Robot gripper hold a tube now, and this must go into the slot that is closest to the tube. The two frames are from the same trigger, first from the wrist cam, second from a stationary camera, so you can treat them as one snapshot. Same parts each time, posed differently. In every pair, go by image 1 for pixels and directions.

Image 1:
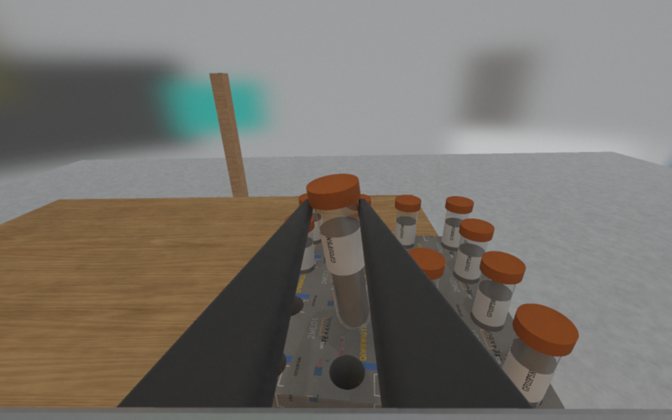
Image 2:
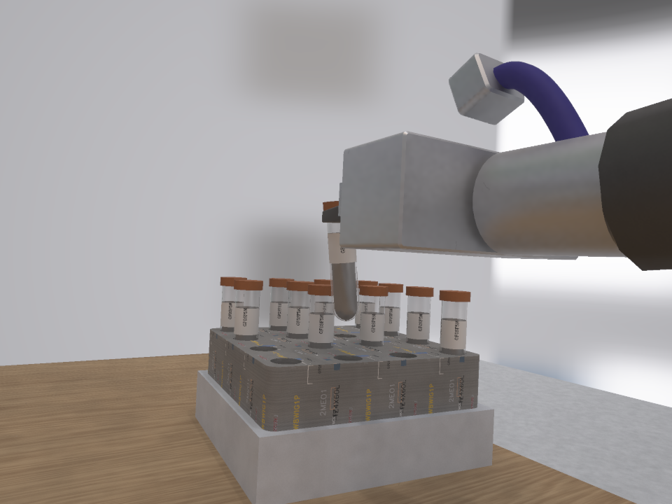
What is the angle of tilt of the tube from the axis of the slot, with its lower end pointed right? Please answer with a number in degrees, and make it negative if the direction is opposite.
7.6
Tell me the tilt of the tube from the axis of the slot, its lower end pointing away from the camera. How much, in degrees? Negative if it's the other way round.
0.5
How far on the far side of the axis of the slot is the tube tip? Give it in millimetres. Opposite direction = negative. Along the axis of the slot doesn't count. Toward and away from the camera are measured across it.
13.6
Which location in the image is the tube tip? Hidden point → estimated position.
[356, 322]

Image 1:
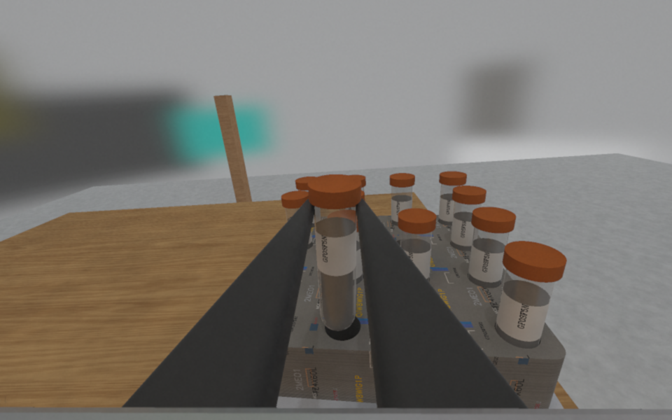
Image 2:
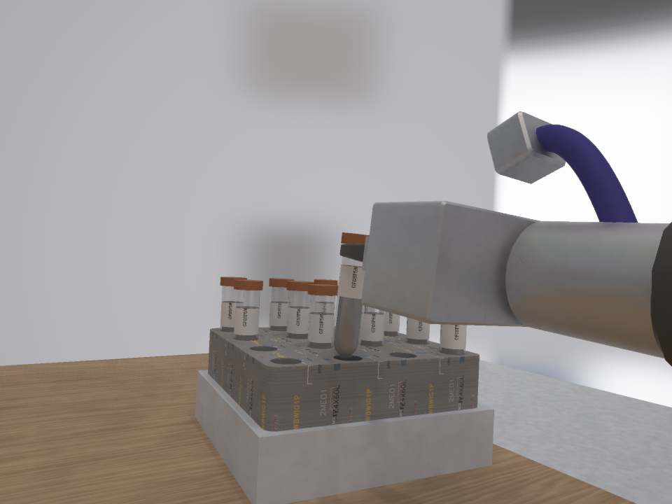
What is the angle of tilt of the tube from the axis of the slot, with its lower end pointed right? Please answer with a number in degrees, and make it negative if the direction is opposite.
-2.6
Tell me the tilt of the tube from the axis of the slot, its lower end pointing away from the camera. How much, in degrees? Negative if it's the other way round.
3.6
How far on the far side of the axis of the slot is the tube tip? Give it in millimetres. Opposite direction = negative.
1.4
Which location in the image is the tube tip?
[338, 324]

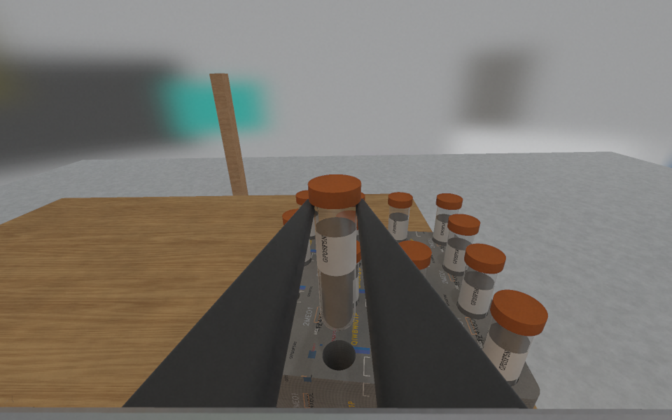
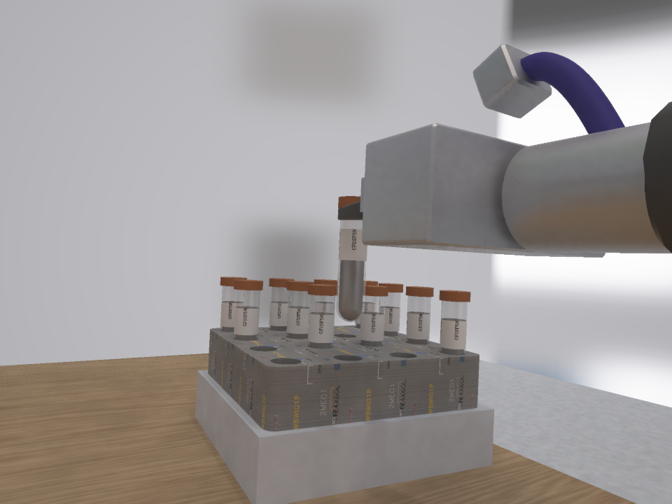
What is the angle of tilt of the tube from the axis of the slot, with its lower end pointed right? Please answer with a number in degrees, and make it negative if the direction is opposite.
0.0
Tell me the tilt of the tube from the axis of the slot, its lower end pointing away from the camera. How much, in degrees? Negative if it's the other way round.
0.0
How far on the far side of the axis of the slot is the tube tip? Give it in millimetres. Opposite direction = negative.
0.0
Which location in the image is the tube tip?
[338, 324]
